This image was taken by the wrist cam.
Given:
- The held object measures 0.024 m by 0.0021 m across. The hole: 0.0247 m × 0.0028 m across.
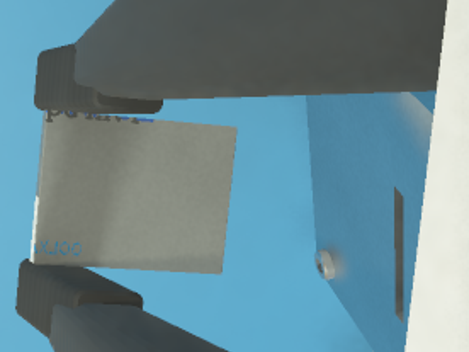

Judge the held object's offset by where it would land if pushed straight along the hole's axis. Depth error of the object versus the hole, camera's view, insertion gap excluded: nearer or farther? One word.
farther
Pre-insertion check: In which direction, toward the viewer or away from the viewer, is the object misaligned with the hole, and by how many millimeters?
Away from the viewer, 15 mm
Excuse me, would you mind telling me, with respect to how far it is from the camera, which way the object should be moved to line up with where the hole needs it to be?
Nearer the camera
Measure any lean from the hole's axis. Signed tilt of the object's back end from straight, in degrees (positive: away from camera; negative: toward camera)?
-17°
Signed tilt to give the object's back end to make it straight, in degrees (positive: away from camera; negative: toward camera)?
+17°
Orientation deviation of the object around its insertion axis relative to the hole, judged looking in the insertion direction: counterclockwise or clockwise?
counterclockwise
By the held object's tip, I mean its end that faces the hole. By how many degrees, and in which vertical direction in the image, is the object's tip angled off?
18° down
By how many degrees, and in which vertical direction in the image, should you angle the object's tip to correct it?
18° up
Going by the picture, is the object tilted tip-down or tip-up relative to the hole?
tip-down
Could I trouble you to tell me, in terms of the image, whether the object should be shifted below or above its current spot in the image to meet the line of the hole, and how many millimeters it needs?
Below, 16 mm
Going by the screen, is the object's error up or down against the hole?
The error is up on the screen.
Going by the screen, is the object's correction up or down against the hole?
The correction is down on the screen.
